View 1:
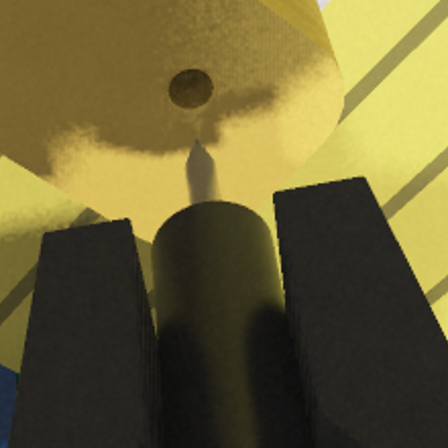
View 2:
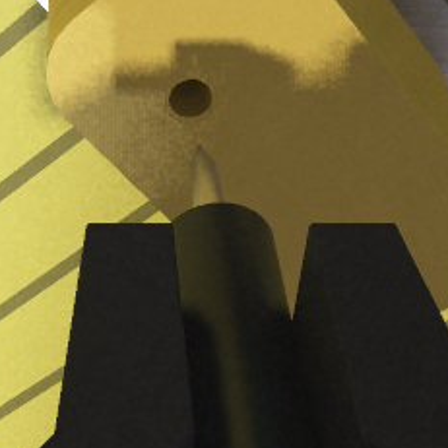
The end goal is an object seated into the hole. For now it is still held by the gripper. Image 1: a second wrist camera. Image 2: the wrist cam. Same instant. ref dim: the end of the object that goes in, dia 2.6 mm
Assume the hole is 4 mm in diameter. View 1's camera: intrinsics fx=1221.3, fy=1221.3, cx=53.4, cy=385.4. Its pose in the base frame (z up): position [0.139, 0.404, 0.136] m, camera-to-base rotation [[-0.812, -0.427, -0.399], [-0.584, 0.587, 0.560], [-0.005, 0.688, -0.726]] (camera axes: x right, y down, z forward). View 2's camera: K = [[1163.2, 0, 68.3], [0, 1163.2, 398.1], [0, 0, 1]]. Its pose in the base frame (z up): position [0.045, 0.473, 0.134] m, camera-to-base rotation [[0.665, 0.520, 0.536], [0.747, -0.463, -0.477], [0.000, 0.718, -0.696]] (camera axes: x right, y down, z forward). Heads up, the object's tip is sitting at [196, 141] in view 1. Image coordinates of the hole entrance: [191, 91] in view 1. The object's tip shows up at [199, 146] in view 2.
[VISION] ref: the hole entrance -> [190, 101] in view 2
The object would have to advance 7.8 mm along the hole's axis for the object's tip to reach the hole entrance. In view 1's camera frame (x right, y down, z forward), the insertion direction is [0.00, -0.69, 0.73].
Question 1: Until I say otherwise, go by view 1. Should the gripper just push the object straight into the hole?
Yes. It's lined up and straight, so push it straight in.
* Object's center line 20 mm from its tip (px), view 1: [217, 293]
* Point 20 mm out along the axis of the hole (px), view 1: [211, 223]
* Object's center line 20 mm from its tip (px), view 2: [221, 291]
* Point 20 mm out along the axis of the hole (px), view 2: [208, 234]
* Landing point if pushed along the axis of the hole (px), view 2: [192, 98]
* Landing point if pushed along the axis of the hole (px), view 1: [189, 94]

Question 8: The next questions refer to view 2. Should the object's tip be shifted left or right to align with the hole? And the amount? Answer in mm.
0.2 mm left
